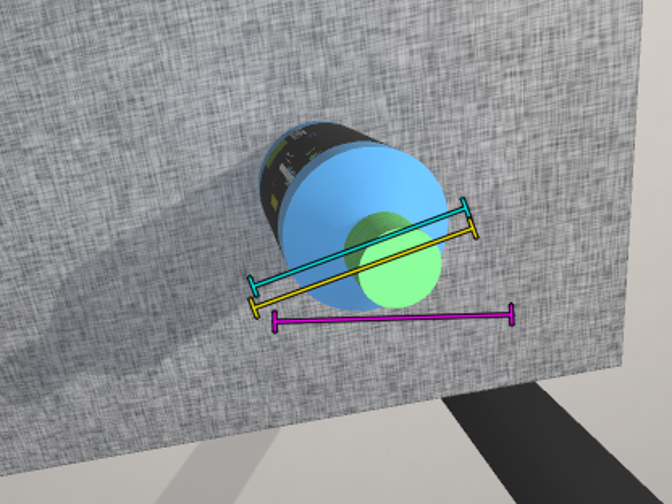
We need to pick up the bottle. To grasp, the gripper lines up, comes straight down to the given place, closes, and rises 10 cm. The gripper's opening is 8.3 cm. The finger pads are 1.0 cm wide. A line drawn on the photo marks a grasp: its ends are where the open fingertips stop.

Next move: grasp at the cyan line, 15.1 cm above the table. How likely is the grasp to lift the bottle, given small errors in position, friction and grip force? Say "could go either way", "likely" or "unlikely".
likely
